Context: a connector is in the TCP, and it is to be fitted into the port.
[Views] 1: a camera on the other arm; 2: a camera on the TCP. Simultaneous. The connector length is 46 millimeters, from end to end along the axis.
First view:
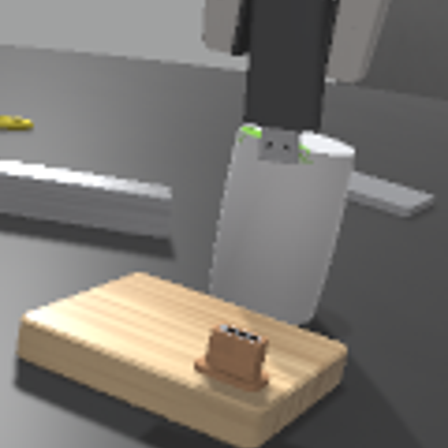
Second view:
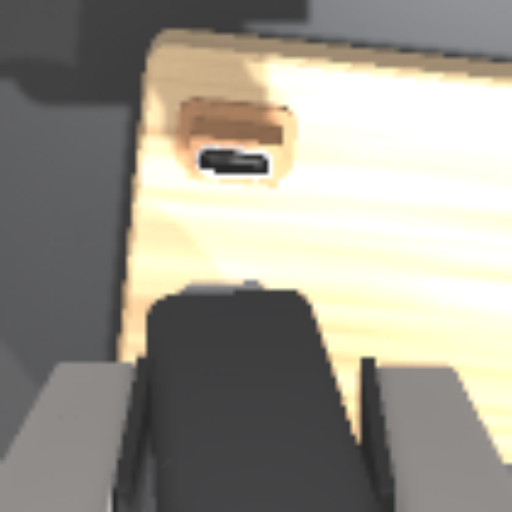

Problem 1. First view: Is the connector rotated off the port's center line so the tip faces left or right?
right

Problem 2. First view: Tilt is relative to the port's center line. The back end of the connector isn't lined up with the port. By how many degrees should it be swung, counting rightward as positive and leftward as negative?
+6.4°

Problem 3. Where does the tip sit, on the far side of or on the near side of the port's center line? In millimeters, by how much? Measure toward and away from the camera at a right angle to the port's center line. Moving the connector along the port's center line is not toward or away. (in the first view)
1 mm to the near side

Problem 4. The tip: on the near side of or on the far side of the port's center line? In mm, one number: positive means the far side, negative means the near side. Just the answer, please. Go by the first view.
-1
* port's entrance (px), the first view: [240, 333]
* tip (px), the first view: [278, 161]
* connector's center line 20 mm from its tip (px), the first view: [287, 62]
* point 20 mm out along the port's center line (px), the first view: [260, 243]
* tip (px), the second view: [223, 293]
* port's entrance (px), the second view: [234, 162]
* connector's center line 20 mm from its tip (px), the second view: [243, 400]
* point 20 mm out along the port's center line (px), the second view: [230, 227]
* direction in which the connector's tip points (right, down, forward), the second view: [-0.12, -0.23, 0.97]
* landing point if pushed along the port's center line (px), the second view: [232, 157]
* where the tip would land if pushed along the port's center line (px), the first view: [240, 334]
